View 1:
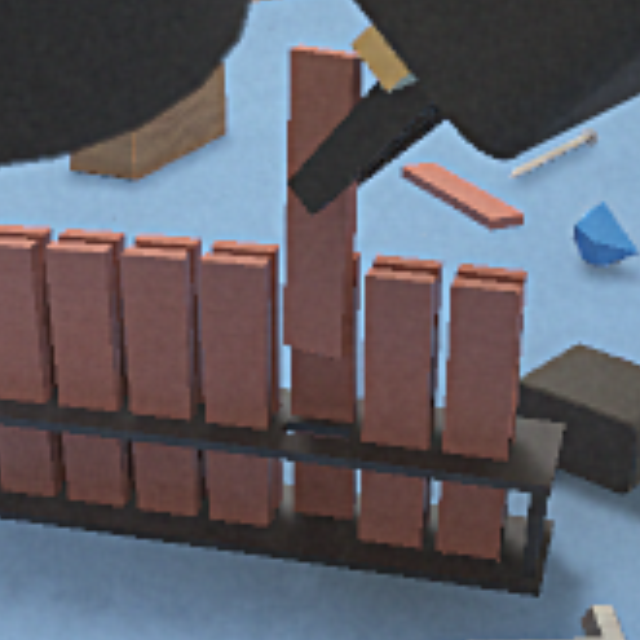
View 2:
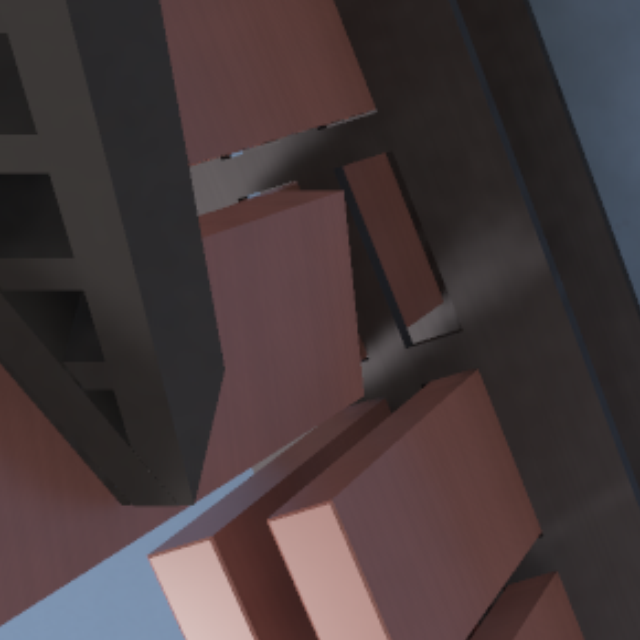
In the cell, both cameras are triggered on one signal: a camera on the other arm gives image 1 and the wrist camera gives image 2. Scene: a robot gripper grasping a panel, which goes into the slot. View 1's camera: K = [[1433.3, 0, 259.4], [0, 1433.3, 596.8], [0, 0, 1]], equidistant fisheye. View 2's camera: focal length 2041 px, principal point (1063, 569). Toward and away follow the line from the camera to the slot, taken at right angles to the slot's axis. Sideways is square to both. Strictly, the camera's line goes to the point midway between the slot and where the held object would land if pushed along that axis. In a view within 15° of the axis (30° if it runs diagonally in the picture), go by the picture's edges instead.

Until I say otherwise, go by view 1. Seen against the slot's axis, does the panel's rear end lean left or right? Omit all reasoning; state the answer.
Right
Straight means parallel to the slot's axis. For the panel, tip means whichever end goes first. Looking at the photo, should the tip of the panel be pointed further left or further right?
It should be pointed further right.
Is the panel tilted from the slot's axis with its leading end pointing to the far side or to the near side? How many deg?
2 deg to the near side
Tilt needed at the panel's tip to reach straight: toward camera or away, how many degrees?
Away, 2°
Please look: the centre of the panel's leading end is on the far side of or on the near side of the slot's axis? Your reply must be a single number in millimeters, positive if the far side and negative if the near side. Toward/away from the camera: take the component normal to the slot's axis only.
0.0
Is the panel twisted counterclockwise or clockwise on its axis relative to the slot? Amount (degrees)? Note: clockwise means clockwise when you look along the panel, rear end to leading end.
17 deg clockwise
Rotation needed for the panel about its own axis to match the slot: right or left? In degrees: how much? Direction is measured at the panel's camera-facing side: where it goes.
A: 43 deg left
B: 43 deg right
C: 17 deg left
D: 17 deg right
D
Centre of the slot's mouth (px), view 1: (316, 430)
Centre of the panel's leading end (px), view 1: (316, 349)
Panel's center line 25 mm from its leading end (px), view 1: (319, 247)
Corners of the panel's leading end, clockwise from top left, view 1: (282, 345), (293, 338), (350, 353), (340, 360)
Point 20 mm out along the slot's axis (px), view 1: (316, 354)
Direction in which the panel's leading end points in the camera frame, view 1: [-0.02, 0.84, 0.55]
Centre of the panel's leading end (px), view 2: (323, 294)
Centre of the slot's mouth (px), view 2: (399, 251)
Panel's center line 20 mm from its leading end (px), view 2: (216, 343)
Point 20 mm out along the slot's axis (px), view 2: (329, 290)
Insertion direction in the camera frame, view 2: [-0.05, -0.30, 0.95]
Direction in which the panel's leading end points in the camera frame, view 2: [0.00, -0.29, 0.96]
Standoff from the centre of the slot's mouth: 21.5 mm
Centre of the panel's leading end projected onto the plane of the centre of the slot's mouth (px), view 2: (399, 251)
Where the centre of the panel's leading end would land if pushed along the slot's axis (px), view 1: (316, 430)
